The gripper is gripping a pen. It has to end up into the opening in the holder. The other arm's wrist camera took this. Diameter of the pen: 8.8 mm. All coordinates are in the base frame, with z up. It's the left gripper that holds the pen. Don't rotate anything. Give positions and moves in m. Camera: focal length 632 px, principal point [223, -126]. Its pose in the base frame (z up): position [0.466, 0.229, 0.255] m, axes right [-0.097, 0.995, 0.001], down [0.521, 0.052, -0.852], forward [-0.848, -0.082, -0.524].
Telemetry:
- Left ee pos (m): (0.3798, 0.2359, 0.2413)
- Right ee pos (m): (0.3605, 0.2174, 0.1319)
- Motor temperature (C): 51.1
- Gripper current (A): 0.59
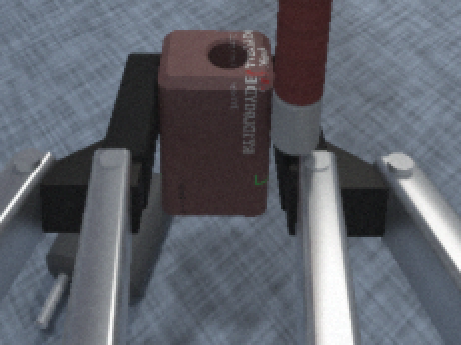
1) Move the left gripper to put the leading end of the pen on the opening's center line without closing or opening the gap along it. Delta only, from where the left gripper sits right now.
(-0.0270, -0.0146, -0.0044)
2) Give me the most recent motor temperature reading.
51.1 C
